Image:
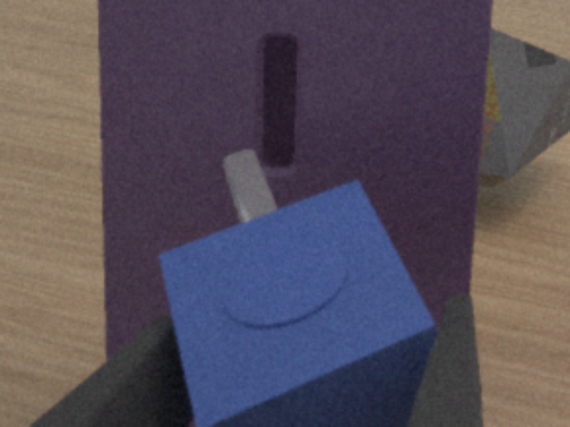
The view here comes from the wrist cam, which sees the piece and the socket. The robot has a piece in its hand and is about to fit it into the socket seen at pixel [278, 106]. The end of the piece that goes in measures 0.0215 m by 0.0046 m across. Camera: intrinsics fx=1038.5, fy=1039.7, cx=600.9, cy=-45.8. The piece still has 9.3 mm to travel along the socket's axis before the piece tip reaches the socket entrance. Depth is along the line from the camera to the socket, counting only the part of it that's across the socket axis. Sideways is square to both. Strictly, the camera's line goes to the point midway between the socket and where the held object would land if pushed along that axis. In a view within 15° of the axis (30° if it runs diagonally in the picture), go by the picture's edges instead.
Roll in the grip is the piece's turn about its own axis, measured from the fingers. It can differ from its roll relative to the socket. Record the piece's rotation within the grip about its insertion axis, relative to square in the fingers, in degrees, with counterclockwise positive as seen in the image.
+2°
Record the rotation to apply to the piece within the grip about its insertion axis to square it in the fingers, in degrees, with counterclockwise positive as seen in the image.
-2°
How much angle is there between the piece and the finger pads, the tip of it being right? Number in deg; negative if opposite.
-26
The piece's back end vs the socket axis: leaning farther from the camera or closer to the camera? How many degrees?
0°
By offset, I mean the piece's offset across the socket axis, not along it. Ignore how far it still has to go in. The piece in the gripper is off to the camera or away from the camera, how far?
Away from the camera, 12.4 mm.
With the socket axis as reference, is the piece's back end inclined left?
No
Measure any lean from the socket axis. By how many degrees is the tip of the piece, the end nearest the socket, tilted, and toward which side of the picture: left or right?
21° to the left
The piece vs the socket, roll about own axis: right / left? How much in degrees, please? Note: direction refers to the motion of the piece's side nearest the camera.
Left, 14°
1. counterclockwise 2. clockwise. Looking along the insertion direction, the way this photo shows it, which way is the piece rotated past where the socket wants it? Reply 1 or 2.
1
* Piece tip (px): (253, 208)
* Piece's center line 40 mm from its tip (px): (323, 398)
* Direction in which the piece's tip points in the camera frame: [-0.47, -0.36, 0.80]
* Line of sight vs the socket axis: 25°
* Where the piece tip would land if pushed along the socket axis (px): (263, 178)
